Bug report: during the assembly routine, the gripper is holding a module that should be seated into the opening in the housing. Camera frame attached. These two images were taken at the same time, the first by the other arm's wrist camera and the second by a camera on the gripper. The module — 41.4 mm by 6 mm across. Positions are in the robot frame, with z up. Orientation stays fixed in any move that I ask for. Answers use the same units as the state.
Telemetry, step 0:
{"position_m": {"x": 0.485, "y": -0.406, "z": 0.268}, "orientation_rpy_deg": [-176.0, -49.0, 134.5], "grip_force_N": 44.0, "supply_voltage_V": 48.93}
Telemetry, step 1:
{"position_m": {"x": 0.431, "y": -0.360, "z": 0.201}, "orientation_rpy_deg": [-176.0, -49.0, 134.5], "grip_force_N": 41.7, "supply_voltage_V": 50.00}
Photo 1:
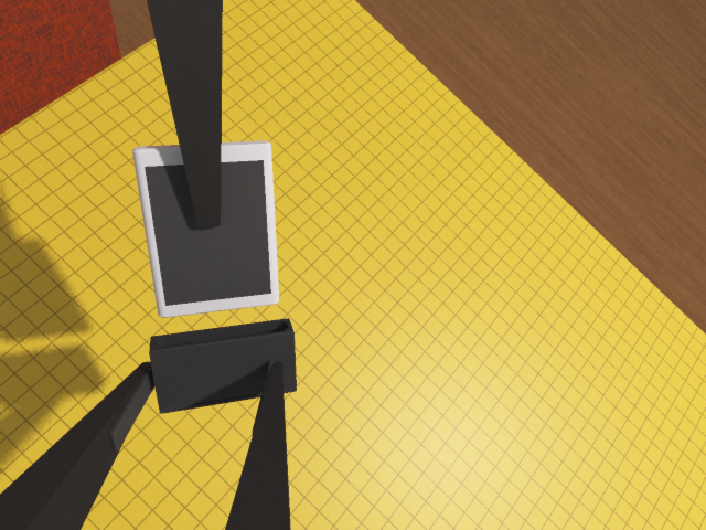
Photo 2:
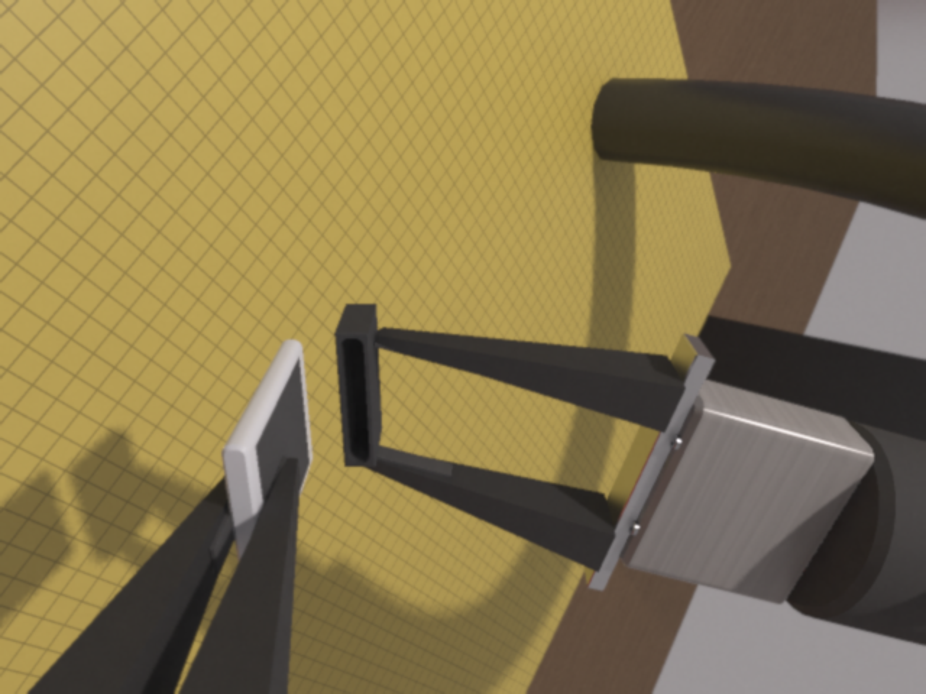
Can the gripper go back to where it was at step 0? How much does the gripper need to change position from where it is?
{"x": 0.054, "y": -0.046, "z": 0.067}
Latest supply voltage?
50.00 V
